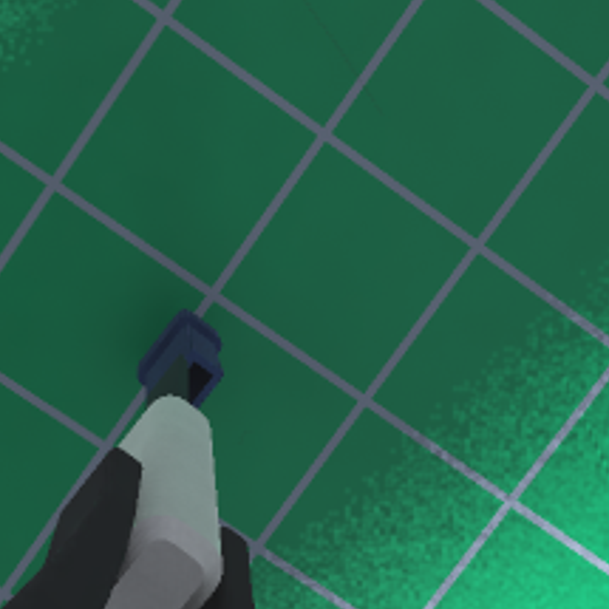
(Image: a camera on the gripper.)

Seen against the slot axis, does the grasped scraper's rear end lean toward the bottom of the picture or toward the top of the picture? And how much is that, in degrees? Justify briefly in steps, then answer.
Tip at (168, 373)
50 mm back along its center line: (164, 420)
If it were straight, that would be at (174, 422)
The difference has a component of 2.5 px toward the top of the picture
At about 5.63 px/mm, that's 2.5 / 5.63 = 0.4 mm
Its rear end leans asin(0.4 / 50) = 0° that way
Answer: 0°

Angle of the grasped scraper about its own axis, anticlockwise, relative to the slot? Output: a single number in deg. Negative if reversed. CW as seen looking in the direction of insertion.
0

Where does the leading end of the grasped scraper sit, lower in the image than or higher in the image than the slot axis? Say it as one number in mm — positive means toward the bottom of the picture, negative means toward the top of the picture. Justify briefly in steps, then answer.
Tip at (168, 373), slot at (185, 392)
Gap along the axis ≈ 7.3 mm
Pushed straight in, it lands at (167, 367)
Its miss has a component of 25.3 px toward the top of the picture
Scale that way ≈ 4.52 px/mm
Offset = 25.3 / 4.52 = 5.6 mm
Answer: -5.6

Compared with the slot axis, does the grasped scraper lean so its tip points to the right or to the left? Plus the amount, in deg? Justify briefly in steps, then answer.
Tip at (168, 373)
50 mm back along its center line: (164, 420)
If it were straight, that would be at (174, 422)
The difference has a component of 9.8 px to the left
At about 5.76 px/mm, that's 9.8 / 5.76 = 1.7 mm
Its rear end leans asin(1.7 / 50) = 2° that way, so its tip points to the right
Answer: 2° right

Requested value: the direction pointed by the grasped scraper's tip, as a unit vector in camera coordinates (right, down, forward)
[0.00, -0.20, 0.98]

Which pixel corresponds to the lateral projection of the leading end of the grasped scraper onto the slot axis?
(186, 398)
